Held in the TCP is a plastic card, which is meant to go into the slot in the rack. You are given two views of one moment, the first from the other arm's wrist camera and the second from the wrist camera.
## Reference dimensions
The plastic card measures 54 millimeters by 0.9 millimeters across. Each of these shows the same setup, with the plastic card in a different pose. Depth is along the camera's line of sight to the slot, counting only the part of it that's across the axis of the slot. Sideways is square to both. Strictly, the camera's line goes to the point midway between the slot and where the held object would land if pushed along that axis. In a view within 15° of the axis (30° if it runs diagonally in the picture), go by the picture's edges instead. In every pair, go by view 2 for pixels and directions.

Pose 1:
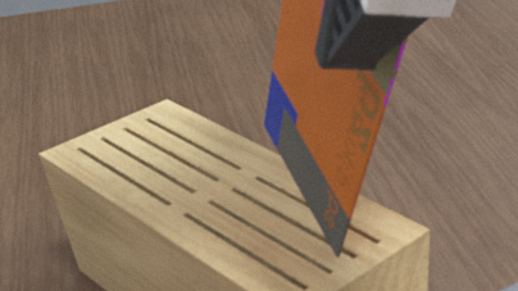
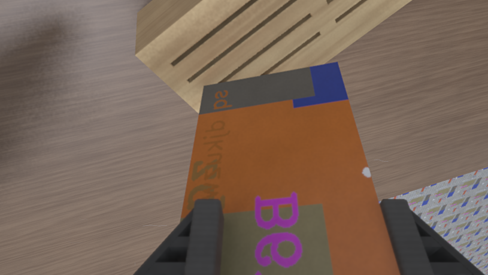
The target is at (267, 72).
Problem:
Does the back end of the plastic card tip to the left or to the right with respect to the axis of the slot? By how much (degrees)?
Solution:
20° left
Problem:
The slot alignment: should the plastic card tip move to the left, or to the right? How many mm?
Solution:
0.1 mm right
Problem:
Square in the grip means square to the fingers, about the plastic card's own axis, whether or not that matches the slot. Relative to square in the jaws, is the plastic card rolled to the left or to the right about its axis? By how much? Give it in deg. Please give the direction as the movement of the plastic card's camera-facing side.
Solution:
13° left
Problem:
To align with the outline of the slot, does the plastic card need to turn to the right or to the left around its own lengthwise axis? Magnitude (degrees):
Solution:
18° left
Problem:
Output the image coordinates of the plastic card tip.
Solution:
(268, 74)
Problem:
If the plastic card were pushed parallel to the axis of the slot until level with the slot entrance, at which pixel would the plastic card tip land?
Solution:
(261, 65)
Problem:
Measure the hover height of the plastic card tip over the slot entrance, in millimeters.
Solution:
8.8

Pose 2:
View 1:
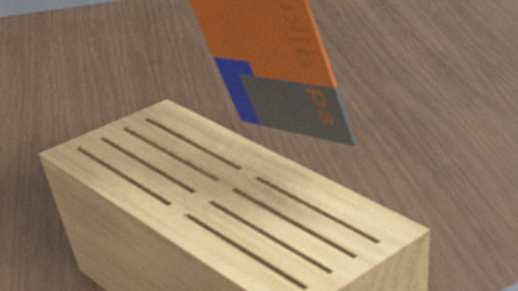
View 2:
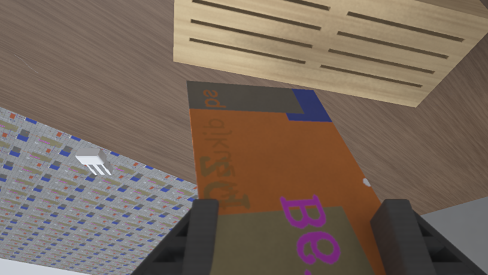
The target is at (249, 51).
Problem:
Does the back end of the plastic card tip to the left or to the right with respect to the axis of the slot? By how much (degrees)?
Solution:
14° right
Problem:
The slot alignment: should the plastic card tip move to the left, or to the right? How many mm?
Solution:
2.9 mm left
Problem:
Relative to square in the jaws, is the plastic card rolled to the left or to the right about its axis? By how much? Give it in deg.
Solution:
15° right
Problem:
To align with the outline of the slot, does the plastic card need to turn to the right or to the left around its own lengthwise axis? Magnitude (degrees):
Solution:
2° left
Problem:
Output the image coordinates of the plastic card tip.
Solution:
(254, 86)
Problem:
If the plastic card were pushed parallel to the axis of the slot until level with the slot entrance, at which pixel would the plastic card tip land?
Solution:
(255, 48)
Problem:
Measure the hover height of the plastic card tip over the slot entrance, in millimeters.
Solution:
25.0

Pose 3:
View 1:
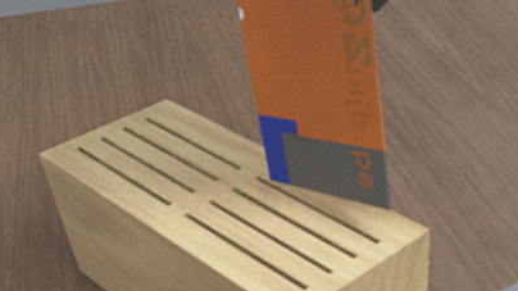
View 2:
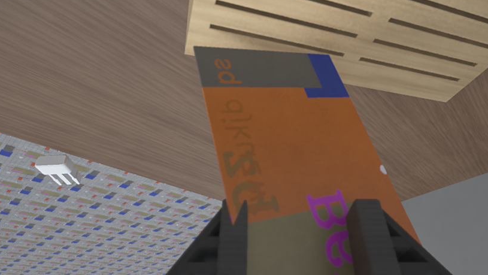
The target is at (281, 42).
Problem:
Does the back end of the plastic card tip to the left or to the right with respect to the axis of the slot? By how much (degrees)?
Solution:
8° right
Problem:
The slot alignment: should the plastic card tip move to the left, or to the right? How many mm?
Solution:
5.6 mm right
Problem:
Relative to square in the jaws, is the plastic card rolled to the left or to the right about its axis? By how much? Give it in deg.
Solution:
21° right
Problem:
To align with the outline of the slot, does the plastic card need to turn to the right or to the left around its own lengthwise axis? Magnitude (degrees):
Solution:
2° left
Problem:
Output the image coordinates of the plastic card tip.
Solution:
(268, 51)
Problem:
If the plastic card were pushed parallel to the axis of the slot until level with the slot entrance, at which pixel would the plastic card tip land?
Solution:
(265, 38)
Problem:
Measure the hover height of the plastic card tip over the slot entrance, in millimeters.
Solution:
7.5

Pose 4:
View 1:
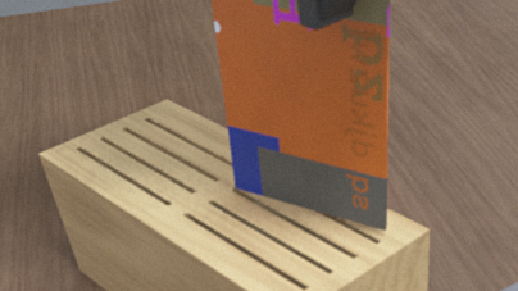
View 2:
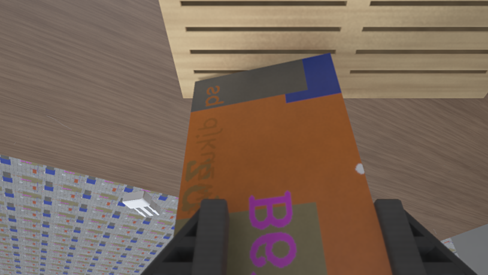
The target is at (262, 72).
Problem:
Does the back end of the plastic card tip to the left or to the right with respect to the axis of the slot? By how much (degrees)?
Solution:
2° right
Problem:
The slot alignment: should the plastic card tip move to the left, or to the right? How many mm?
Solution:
0.9 mm right
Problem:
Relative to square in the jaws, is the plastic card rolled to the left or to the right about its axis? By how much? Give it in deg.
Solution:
14° left
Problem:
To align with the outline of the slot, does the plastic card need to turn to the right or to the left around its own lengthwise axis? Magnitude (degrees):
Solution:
14° right
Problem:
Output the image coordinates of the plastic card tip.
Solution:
(260, 68)
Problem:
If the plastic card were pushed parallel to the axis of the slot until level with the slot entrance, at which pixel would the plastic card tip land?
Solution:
(260, 65)
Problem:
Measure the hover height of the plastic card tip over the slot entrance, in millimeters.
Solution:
1.6
